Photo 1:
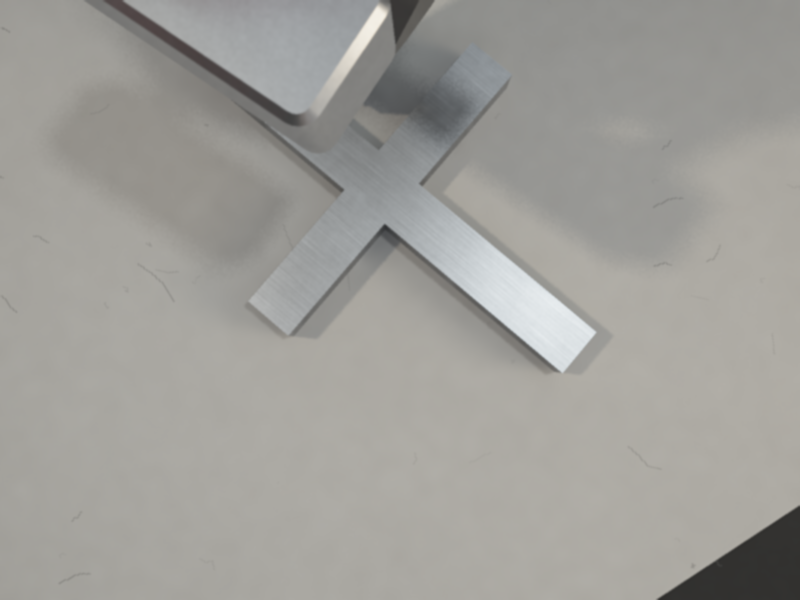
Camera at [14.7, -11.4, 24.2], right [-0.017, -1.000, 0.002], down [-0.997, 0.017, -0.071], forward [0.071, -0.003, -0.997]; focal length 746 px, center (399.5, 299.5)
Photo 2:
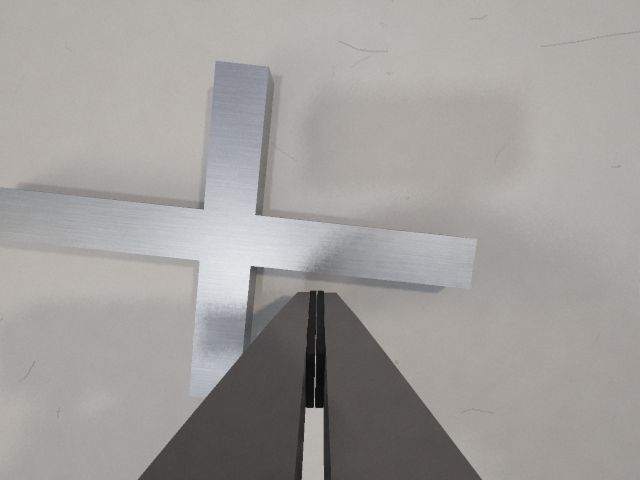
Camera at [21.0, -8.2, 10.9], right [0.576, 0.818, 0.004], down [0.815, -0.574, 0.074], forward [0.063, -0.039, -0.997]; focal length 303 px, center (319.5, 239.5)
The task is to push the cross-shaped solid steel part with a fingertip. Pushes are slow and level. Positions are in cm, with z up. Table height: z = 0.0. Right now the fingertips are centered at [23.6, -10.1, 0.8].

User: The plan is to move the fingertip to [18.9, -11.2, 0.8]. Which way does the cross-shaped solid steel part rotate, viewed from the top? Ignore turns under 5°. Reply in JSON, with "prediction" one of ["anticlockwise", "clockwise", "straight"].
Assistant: {"prediction": "straight"}

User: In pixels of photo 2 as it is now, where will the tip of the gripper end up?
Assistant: [208, 219]
